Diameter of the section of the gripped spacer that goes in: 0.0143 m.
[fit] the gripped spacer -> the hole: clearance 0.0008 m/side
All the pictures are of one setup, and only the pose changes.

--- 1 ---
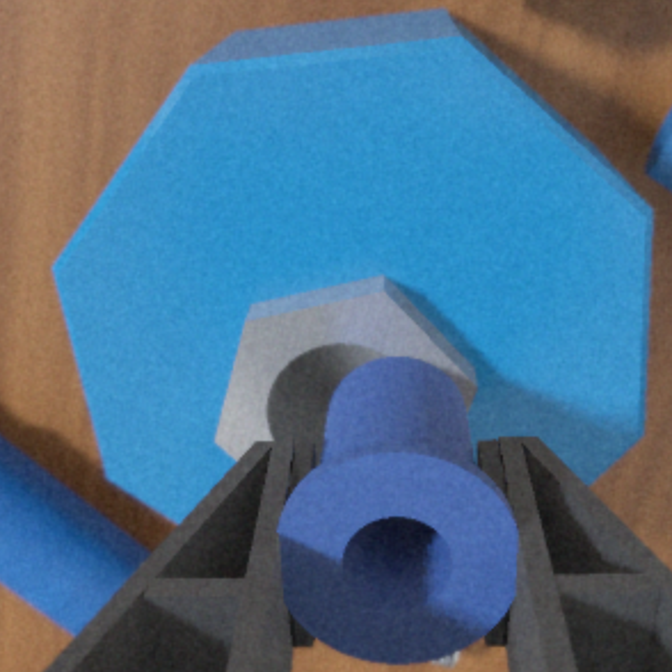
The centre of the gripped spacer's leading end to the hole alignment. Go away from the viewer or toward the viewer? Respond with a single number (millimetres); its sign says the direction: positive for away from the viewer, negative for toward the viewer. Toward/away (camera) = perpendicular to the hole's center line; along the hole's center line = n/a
-0.3
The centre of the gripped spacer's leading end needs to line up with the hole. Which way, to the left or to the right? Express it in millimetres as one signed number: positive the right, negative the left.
-5.5
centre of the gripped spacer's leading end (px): (397, 421)
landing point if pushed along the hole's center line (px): (397, 419)

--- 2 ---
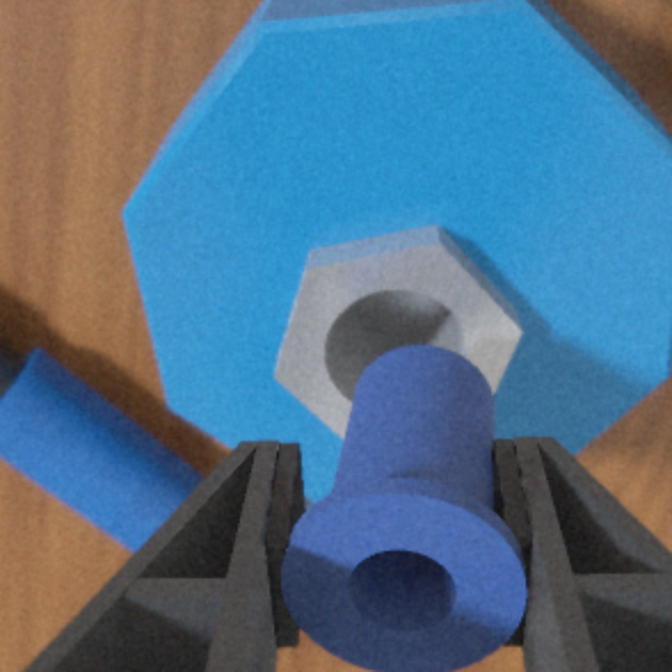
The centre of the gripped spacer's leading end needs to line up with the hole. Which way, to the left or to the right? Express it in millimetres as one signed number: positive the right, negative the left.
-2.6
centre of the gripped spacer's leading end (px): (423, 407)
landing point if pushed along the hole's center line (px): (420, 354)
